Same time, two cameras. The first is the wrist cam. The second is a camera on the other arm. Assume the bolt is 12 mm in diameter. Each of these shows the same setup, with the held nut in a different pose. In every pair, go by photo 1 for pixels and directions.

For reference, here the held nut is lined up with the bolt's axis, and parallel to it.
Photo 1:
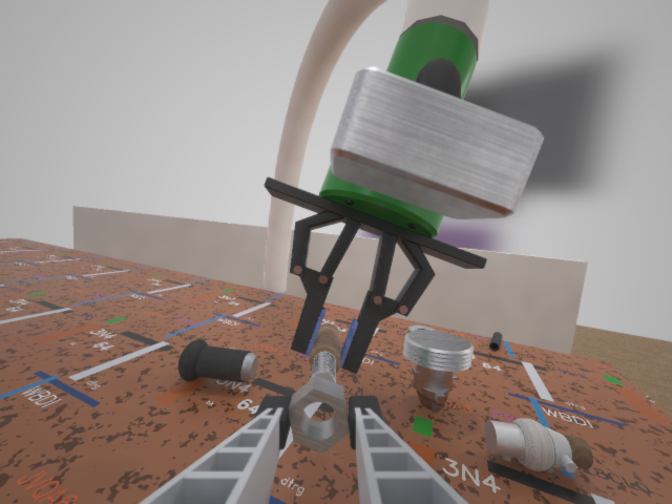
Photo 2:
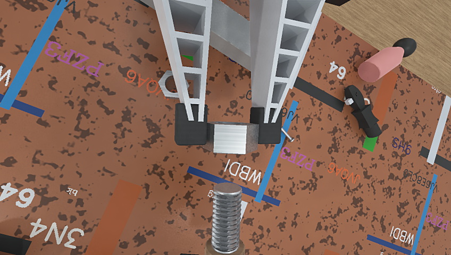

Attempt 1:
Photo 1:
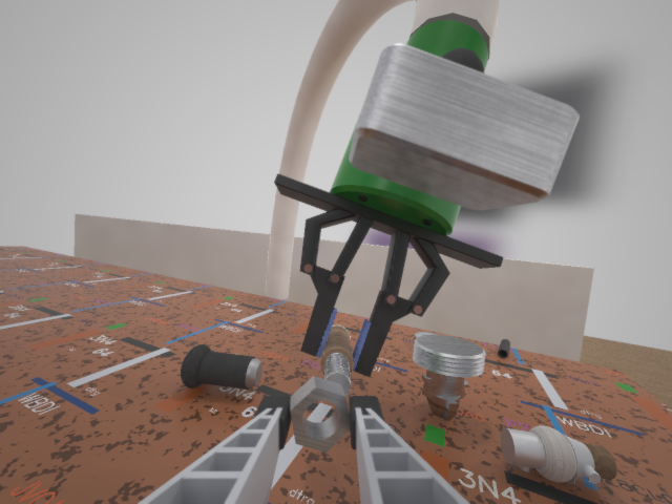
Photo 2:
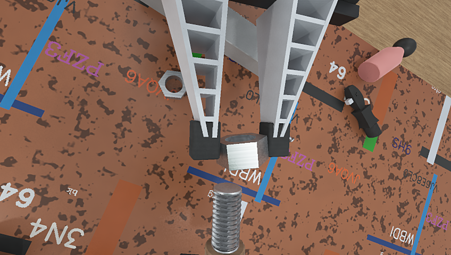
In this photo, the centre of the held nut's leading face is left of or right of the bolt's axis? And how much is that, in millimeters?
7 mm left
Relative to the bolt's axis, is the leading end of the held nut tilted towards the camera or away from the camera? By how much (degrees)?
1 degree away
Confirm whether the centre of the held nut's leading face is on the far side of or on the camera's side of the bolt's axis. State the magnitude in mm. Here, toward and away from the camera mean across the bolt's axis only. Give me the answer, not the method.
3 mm to the far side
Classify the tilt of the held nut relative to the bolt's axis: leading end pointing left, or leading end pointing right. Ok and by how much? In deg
9 degrees left
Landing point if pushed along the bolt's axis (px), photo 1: [319, 392]
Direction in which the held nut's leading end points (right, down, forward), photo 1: [-0.16, 0.05, 0.99]

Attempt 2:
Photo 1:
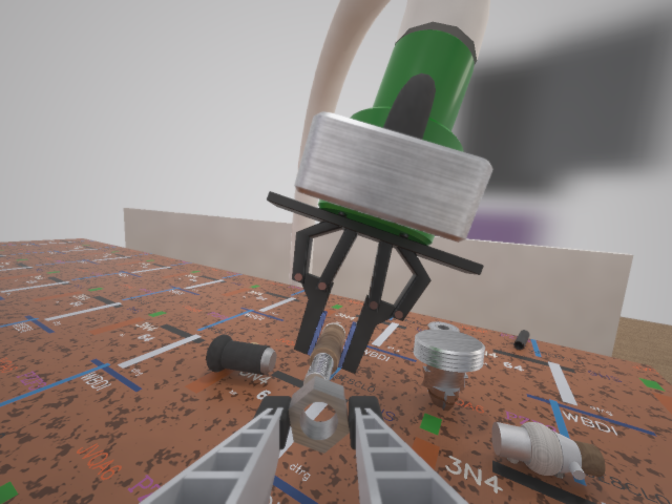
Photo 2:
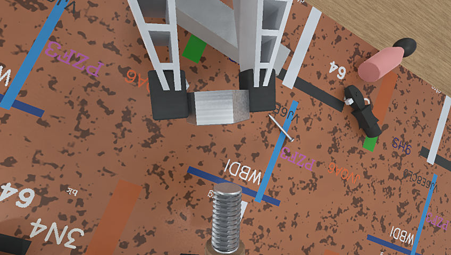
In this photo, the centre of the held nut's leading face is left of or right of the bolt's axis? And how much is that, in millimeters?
5 mm right
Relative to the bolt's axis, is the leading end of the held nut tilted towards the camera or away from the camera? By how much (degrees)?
4 degrees away
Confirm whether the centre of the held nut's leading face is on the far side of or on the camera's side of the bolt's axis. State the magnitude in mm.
9 mm to the camera's side
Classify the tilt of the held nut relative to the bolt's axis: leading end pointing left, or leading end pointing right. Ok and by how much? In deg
6 degrees left
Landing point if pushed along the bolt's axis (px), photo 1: [330, 371]
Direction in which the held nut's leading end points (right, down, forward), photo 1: [0.00, 0.00, 1.00]

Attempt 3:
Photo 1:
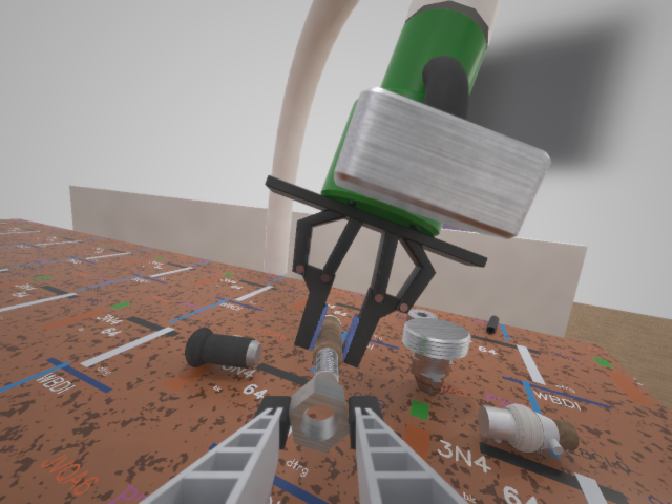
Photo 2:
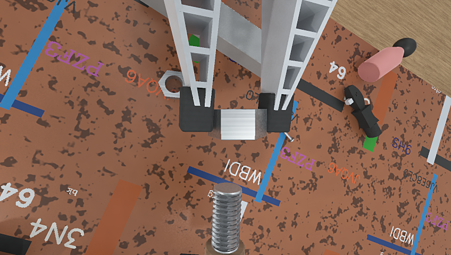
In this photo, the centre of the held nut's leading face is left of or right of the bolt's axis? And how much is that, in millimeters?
2 mm left
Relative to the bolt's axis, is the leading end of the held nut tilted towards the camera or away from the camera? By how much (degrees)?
0 degrees
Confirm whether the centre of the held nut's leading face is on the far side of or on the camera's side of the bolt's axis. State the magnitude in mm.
4 mm to the camera's side
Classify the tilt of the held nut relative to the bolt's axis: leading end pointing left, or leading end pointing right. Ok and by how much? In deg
3 degrees left
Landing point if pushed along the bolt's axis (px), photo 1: [322, 374]
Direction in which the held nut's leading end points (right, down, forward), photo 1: [-0.05, -0.09, 1.00]
